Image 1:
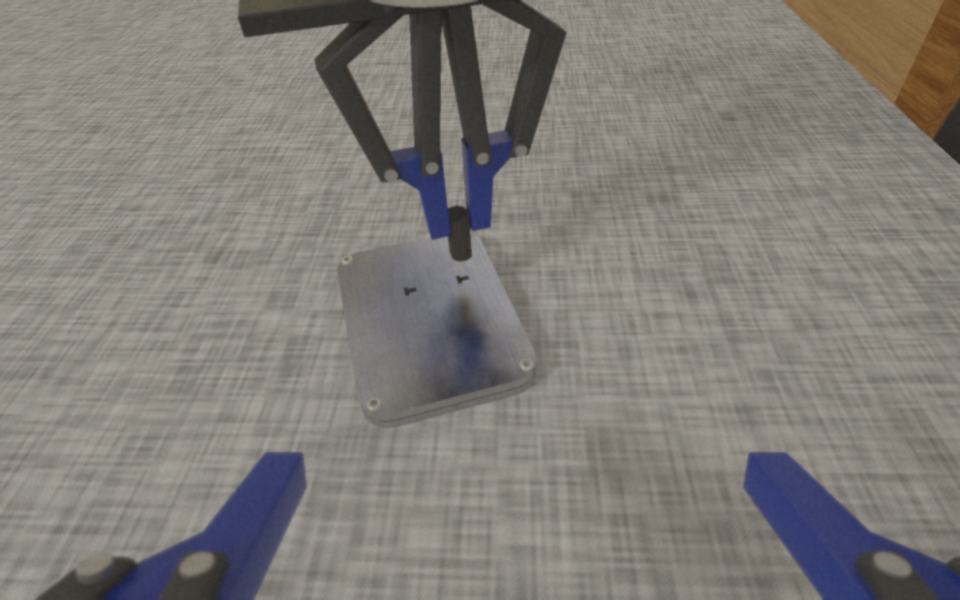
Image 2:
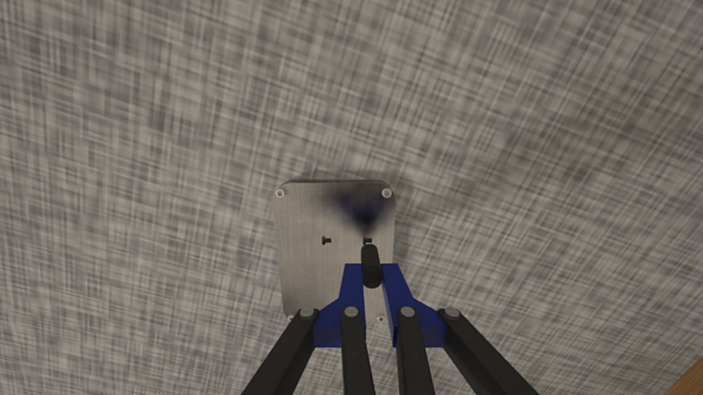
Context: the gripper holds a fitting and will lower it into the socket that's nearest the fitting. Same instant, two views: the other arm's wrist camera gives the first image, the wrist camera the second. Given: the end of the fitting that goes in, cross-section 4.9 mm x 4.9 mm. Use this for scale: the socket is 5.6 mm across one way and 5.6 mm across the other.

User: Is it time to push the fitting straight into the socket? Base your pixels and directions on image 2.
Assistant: Yes. It's lined up and straight, so slide it straight in.
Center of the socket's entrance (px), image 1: (462, 278)
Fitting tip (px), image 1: (461, 260)
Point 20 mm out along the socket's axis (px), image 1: (459, 243)
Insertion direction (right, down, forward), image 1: [0.04, 0.72, 0.69]
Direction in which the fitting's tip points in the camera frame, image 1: [0.04, 0.72, 0.69]
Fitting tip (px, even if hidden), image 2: (368, 249)
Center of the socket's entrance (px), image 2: (367, 240)
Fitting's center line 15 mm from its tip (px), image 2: (370, 264)
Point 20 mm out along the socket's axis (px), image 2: (369, 258)
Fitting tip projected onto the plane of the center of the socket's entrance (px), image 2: (367, 240)
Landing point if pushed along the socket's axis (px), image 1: (462, 278)
